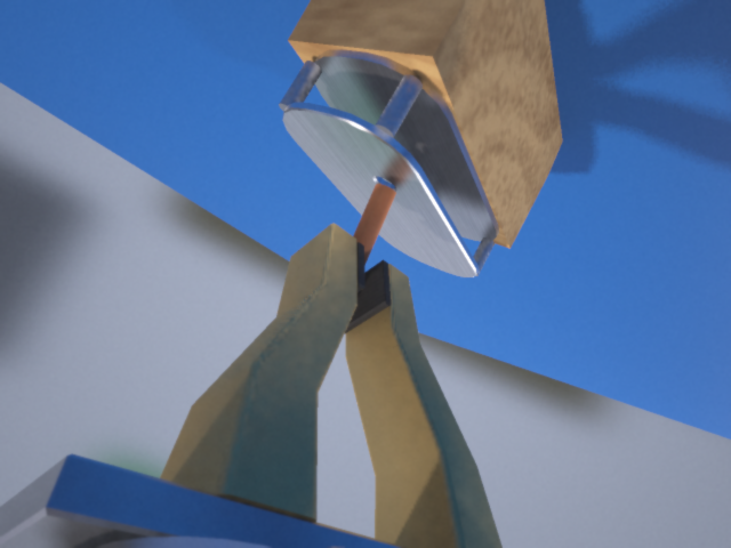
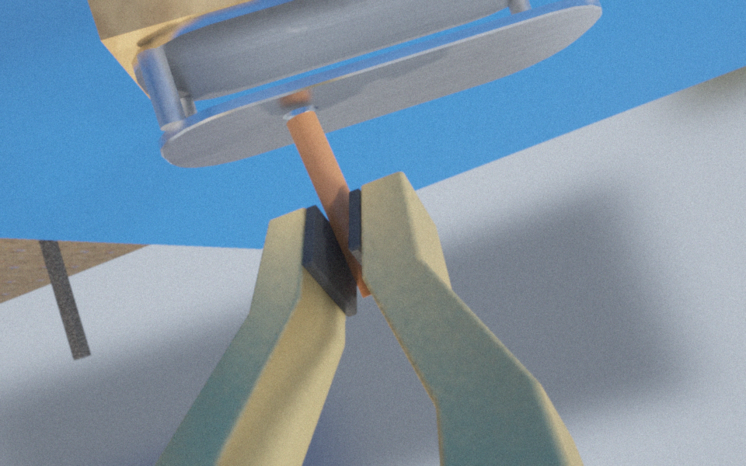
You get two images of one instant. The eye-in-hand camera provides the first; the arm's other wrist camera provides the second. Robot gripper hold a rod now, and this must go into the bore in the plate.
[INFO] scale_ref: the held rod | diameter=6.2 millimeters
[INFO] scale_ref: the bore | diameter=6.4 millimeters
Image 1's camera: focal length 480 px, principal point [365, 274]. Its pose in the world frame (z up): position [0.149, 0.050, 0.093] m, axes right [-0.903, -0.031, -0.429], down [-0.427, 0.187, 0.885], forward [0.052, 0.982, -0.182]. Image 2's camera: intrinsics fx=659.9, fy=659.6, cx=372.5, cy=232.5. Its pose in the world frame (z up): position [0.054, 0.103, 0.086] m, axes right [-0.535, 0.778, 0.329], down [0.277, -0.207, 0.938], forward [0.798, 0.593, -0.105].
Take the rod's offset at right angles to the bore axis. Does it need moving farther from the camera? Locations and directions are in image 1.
Yes.

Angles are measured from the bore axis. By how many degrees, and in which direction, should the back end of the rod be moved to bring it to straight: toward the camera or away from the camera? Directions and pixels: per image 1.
2°, toward the camera

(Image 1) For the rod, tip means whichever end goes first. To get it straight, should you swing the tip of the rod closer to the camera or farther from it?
farther

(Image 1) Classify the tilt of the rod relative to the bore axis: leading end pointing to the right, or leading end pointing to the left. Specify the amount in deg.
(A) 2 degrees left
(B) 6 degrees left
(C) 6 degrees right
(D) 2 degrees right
B

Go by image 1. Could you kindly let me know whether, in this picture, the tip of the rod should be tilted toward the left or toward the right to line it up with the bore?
The tip should be tilted toward the right.
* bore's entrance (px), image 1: [384, 184]
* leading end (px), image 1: [385, 189]
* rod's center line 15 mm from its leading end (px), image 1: [364, 238]
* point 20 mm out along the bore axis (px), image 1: [349, 245]
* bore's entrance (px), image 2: [300, 112]
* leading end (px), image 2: [300, 118]
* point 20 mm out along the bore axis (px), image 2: [332, 206]
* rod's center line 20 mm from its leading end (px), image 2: [341, 209]
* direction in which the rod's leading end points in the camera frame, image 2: [-0.41, -0.91, 0.09]
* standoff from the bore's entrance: 1.5 mm
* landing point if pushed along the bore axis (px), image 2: [298, 111]
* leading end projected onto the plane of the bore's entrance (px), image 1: [388, 184]
